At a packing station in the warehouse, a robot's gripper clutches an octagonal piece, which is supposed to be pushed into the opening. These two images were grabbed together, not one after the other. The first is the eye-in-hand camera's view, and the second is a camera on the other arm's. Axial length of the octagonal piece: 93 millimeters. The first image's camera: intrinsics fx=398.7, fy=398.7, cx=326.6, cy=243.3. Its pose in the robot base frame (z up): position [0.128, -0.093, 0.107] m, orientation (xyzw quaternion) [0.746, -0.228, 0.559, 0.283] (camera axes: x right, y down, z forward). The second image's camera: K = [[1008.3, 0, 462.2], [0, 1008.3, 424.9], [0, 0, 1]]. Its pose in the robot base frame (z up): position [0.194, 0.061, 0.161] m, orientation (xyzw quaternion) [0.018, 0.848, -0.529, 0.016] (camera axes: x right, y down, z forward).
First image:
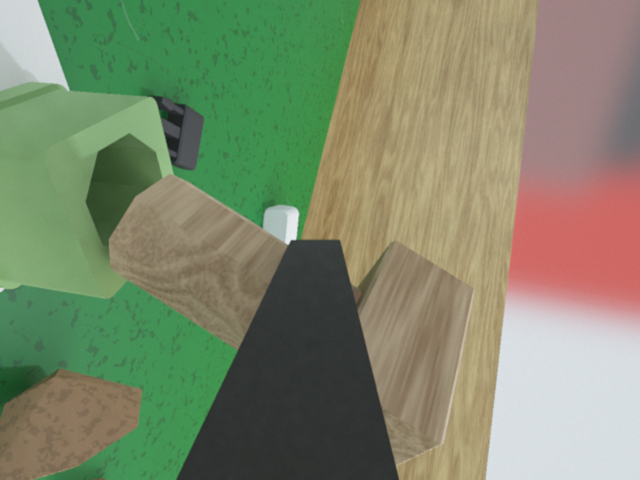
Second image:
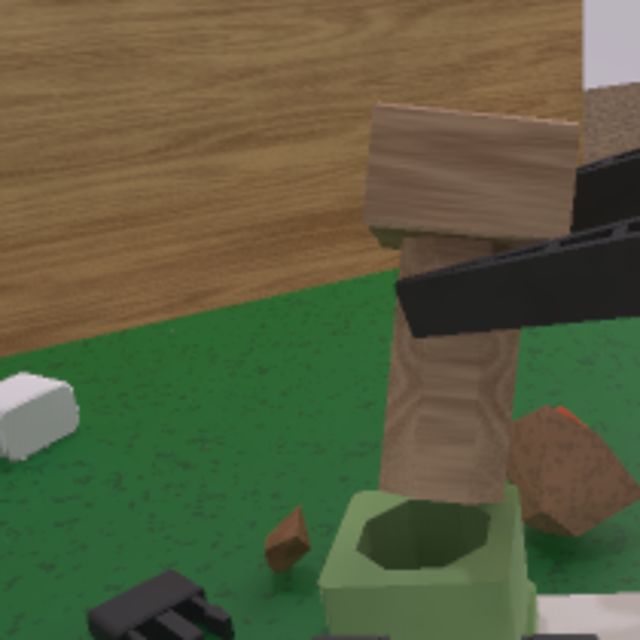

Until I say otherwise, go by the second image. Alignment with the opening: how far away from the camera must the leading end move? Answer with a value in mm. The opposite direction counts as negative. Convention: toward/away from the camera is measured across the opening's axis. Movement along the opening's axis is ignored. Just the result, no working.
-4.8

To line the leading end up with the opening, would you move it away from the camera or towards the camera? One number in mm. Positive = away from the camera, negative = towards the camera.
-4.8

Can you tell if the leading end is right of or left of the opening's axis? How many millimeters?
6.0 mm right

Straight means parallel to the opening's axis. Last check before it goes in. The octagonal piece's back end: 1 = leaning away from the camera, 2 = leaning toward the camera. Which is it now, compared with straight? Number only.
1

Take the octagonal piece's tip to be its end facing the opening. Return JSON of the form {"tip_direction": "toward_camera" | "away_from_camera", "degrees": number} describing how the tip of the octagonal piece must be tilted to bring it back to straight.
{"tip_direction": "away_from_camera", "degrees": 21}

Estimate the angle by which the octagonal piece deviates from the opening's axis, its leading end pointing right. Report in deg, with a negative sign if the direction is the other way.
-14

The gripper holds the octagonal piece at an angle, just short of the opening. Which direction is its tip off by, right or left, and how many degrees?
Left, 14 degrees
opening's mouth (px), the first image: (131, 194)
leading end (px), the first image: (151, 222)
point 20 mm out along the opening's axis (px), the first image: (191, 202)
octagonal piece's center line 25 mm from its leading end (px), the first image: (220, 266)
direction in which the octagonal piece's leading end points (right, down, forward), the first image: [-0.85, -0.53, 0.04]
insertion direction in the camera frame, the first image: [-0.98, -0.13, 0.16]
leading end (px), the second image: (441, 493)
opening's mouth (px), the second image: (424, 532)
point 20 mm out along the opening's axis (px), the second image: (413, 464)
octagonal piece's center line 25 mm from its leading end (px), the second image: (450, 398)
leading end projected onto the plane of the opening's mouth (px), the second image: (445, 519)
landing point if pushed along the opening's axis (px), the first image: (127, 219)
